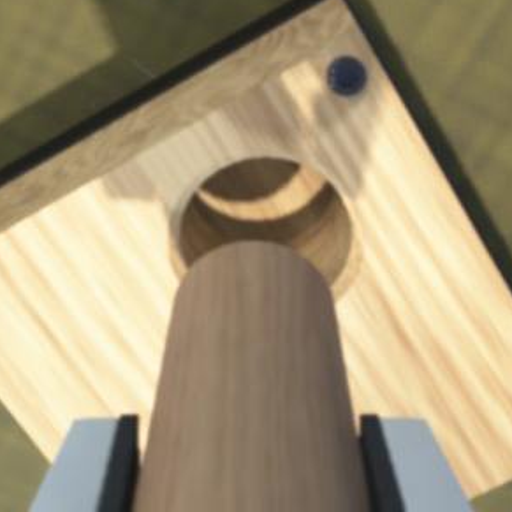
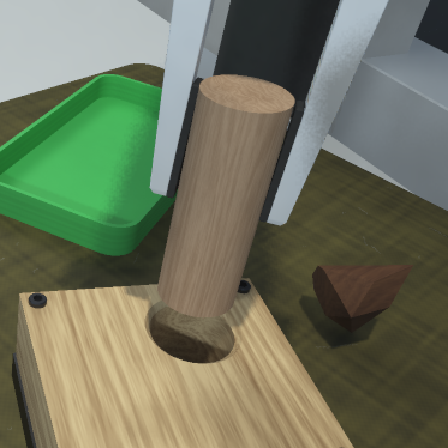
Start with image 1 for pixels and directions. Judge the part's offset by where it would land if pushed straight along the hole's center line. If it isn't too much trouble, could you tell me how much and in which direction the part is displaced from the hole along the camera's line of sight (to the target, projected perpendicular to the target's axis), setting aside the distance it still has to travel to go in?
3 mm away from the camera

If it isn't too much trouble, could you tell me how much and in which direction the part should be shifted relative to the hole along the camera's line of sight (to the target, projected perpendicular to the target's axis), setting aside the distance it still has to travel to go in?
3 mm toward the camera

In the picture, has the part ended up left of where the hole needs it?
Yes

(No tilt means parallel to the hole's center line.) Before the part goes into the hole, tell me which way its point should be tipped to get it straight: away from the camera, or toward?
Toward
